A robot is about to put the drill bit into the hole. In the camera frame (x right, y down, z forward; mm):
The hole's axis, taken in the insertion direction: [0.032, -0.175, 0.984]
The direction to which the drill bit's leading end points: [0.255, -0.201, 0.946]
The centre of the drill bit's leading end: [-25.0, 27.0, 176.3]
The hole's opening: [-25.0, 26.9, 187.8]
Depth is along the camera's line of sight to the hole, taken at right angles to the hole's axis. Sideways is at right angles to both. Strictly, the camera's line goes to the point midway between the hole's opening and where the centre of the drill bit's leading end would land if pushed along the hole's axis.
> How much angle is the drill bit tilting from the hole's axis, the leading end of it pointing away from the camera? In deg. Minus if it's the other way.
-8

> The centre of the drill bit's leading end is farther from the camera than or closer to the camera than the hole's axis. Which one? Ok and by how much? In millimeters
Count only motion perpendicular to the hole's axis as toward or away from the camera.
2 mm closer

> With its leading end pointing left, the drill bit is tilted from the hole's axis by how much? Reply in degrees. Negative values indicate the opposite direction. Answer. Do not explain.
-11
